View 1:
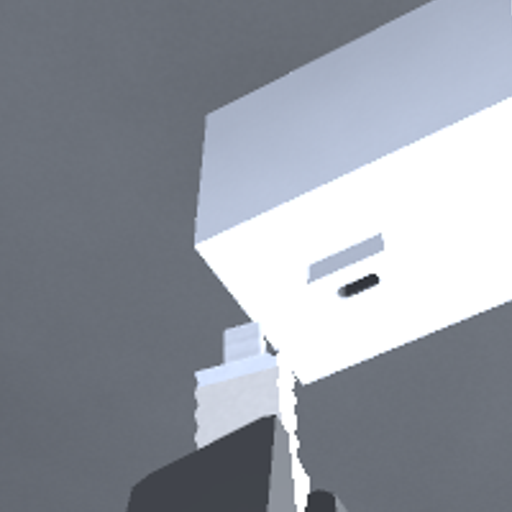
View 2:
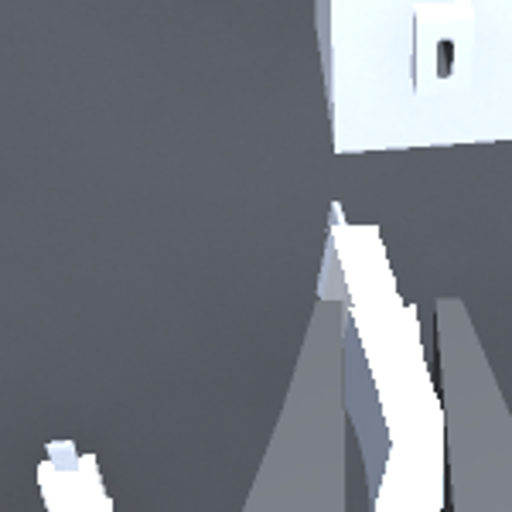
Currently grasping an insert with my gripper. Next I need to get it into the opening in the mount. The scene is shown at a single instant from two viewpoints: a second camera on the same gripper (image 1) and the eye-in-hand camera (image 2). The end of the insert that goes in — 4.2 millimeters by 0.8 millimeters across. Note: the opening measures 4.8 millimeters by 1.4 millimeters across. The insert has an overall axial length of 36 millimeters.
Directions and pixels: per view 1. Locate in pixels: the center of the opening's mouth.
(358, 286)
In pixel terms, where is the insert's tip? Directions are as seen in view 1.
(243, 327)
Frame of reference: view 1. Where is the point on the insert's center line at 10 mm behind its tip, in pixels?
(245, 403)
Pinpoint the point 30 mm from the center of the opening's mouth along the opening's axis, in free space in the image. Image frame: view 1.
(361, 481)
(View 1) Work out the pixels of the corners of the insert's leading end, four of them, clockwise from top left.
(222, 330), (261, 319), (264, 324), (225, 335)
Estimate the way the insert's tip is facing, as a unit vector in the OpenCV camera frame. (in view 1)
[-0.01, -0.79, 0.61]
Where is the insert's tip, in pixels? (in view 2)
(332, 216)
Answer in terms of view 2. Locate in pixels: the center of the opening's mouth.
(444, 58)
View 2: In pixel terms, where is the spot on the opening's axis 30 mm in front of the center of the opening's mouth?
(490, 246)
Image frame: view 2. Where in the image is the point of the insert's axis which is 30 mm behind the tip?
(400, 433)
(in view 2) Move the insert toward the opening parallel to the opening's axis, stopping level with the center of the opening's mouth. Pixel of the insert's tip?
(317, 110)
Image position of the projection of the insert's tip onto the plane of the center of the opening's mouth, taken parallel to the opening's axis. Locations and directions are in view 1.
(250, 220)
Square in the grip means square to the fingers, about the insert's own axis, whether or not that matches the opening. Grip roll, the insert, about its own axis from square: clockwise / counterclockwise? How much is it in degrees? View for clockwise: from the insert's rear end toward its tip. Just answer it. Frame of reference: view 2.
clockwise, 10.7°
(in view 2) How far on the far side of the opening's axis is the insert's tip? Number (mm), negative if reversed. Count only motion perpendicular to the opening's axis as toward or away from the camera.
3.6
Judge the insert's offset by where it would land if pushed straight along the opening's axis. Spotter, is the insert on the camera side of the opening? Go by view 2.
No
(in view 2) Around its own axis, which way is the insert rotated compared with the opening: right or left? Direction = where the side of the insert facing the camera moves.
right
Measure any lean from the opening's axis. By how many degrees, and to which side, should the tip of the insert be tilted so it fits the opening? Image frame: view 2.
6.3° to the right
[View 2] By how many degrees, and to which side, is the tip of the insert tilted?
6.3° to the left
